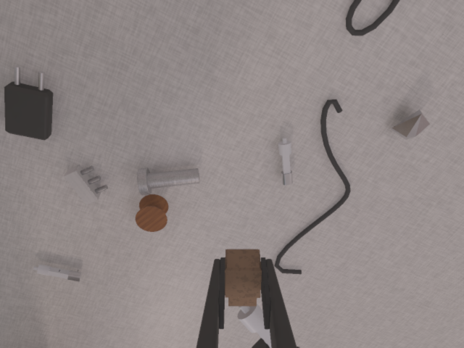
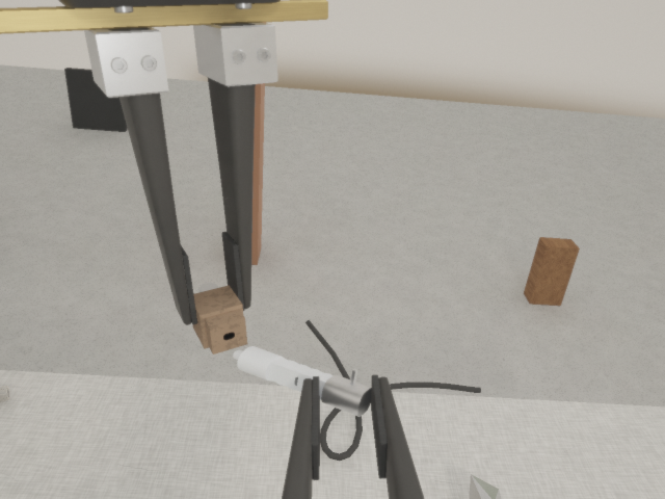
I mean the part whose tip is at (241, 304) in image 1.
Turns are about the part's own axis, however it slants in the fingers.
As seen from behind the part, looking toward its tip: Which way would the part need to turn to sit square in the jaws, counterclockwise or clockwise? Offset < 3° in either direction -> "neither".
counterclockwise
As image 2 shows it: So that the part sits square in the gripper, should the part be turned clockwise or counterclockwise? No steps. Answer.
counterclockwise
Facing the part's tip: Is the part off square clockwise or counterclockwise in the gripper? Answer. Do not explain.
counterclockwise
